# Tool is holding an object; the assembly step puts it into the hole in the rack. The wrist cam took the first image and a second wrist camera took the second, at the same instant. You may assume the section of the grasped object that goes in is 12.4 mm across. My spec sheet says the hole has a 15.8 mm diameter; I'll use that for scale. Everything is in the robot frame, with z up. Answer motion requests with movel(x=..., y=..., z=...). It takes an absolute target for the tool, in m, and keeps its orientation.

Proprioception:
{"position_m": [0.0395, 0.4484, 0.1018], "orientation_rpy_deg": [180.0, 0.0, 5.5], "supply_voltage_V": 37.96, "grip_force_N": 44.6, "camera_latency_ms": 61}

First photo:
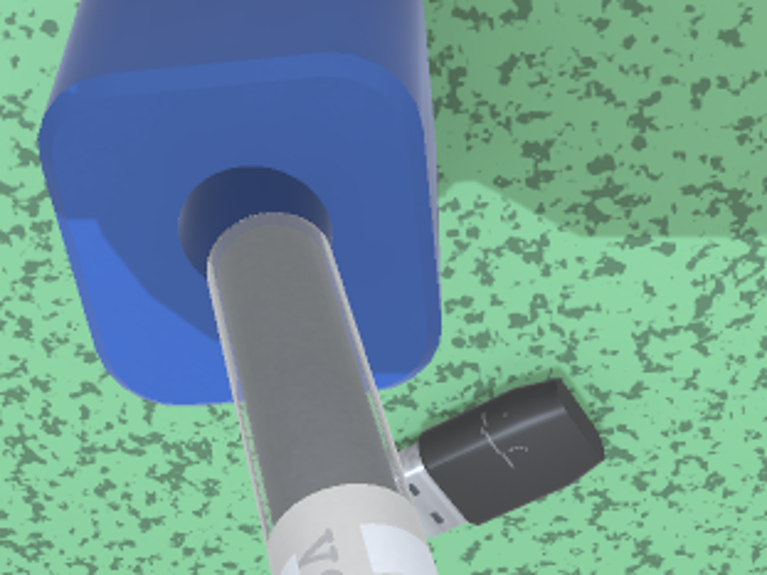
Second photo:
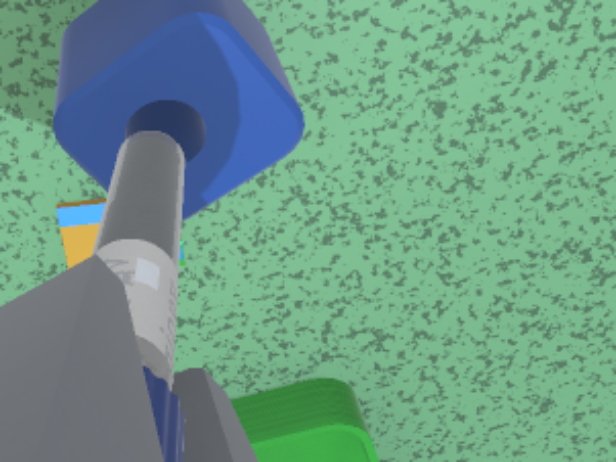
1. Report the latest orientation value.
[180.0, 0.0, 5.5]

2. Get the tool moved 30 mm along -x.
movel(x=0.0095, y=0.4484, z=0.1018)
